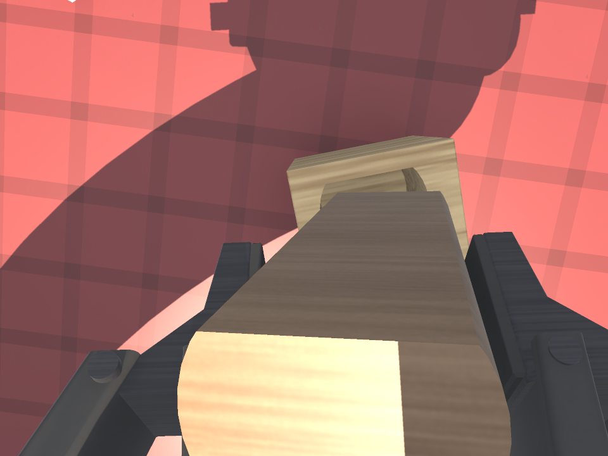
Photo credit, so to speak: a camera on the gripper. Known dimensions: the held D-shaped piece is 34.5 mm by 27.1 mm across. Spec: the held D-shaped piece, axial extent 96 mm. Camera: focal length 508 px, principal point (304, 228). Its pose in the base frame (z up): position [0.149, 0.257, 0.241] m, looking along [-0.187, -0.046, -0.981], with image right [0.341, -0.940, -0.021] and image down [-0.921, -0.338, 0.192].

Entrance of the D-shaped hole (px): (374, 207)
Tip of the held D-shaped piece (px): (388, 226)

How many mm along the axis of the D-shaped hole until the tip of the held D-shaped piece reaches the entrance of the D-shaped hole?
Hard to tell from nearly end-on: about 25 to 43 mm. A look from the side would settle it.
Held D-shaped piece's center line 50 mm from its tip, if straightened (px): (426, 276)
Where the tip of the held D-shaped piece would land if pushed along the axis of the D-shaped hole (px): (376, 210)

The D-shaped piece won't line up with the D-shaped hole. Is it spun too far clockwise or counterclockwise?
It's spun 9° too far clockwise.

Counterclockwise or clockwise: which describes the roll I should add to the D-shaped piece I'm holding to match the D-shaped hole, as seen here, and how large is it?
Counterclockwise, 9°.

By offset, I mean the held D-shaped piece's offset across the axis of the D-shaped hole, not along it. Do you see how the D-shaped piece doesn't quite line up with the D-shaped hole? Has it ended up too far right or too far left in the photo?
It's ended up too far right.

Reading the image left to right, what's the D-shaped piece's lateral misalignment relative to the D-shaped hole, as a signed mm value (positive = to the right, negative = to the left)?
+1 mm

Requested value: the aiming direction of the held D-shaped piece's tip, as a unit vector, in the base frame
[0.10, -0.17, -0.98]

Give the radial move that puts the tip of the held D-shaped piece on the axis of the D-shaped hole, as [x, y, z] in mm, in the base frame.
[0.8, 1.2, 0.0]

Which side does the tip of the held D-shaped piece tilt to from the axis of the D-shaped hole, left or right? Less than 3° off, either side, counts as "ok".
Right

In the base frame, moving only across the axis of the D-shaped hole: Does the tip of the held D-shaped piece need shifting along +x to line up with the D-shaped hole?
Yes

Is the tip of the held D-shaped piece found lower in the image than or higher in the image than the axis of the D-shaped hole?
Lower

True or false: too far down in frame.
True

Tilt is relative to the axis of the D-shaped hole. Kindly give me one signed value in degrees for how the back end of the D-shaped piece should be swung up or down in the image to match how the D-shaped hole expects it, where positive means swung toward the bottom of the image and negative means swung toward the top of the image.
-2°

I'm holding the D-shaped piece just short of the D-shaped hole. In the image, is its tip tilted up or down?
Up

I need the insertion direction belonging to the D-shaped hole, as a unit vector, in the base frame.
[0.00, 0.00, -1.00]
